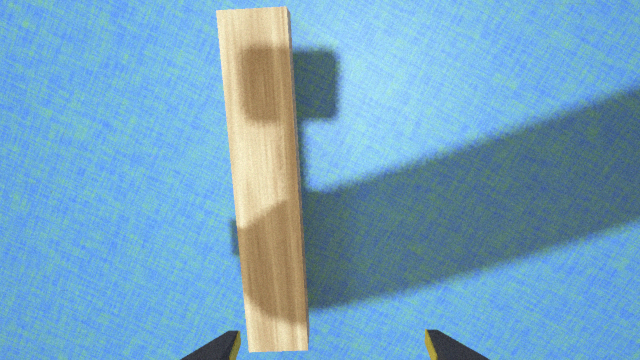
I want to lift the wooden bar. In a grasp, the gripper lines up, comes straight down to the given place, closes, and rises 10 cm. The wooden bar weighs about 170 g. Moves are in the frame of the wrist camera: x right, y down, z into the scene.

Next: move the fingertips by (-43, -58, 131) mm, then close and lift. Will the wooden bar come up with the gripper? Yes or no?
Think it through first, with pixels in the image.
Open fingertips: (212, 185) and (316, 184)
Their height above the table: 23 mm
Way in: clear.
The fingers overlap it by 4 mm from their tips.
Width at the pads: 44 mm
Once gripped, the pads press on it head-on.
Weight: about 170 g
Center of mass: (268, 190), 6 mm horizontally from the middle of where it's gripped
The pads can hold that.
Answer: Yes

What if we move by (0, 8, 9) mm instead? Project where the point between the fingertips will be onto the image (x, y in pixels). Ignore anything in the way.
(330, 347)
